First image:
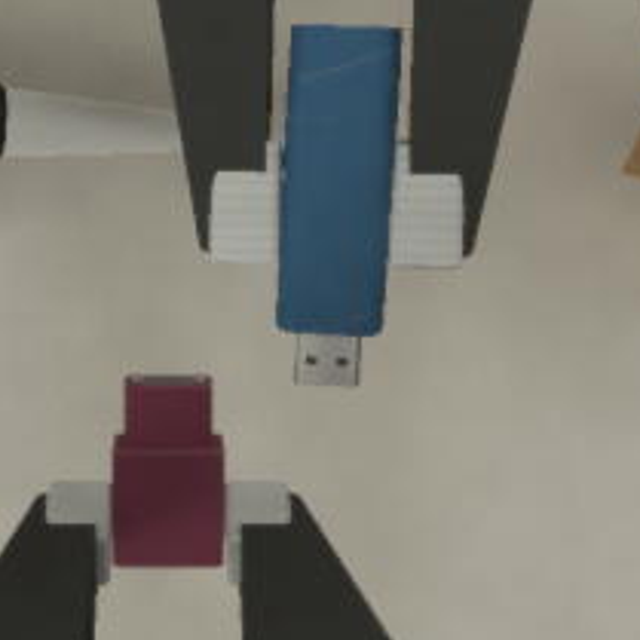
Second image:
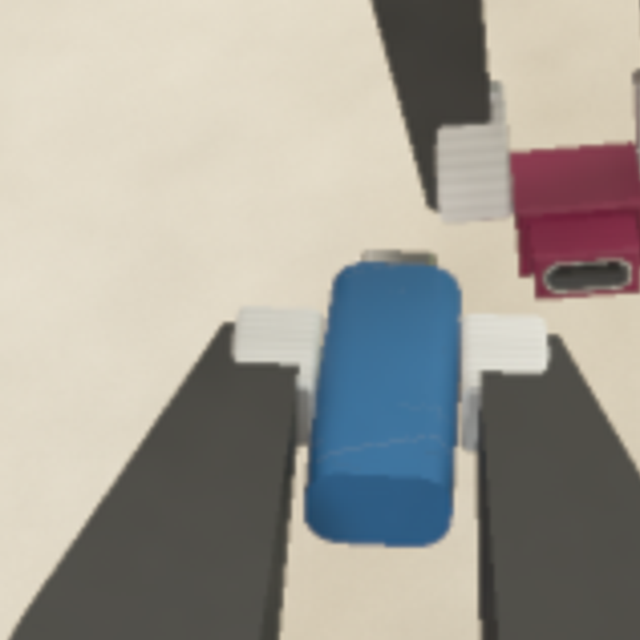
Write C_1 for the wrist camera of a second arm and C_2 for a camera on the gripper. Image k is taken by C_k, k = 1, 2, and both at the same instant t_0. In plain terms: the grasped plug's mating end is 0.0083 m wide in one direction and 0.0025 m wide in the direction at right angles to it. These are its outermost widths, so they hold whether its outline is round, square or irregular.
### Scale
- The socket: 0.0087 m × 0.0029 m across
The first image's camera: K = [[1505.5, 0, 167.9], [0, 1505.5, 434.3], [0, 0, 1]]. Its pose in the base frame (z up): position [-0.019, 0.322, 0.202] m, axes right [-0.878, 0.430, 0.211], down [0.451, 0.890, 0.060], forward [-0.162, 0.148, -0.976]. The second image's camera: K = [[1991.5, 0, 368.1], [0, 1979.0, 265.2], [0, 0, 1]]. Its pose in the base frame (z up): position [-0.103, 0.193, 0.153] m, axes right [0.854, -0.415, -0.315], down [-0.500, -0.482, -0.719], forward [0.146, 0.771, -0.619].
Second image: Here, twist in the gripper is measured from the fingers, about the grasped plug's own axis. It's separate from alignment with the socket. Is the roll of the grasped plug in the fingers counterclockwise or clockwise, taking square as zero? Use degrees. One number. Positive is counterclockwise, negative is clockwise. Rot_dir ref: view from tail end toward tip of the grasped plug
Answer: 0
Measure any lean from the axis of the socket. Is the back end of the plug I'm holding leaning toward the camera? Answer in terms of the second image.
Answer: No.
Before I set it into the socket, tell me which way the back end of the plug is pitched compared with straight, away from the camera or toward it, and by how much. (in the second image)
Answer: Away from the camera by 2°
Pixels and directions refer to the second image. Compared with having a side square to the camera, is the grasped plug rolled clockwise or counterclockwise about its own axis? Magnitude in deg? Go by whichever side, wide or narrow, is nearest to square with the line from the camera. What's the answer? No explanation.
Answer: Counterclockwise, 2 degrees
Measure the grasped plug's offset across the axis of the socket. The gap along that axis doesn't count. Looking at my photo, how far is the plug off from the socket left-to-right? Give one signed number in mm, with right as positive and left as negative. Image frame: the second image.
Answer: -19.7 mm
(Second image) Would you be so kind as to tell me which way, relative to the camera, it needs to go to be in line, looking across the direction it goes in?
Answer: Away from the camera
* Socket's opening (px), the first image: [168, 380]
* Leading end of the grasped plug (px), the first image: [325, 385]
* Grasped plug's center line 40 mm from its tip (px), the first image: [345, 54]
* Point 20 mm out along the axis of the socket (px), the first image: [168, 222]
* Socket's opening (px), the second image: [587, 276]
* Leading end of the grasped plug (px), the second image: [399, 259]
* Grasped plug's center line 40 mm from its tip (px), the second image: [379, 488]
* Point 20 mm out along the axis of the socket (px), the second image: [602, 374]
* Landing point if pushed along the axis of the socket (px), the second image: [399, 258]
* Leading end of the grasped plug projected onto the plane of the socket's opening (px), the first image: [325, 387]
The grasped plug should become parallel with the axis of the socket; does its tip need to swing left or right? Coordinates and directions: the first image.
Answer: Right
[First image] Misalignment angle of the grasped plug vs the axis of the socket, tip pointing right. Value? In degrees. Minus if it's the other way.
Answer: -2
